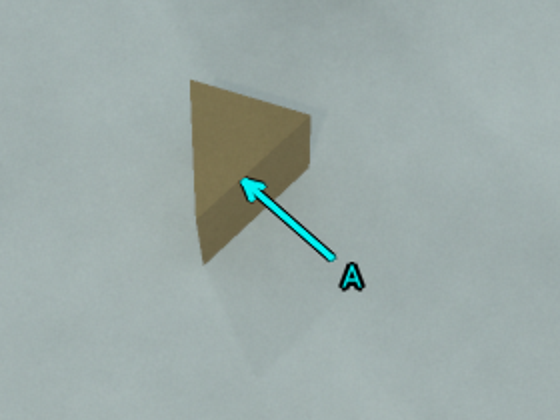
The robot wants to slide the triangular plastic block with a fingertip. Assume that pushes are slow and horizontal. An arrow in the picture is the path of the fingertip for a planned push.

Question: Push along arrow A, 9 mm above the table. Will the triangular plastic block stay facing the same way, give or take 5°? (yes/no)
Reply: yes
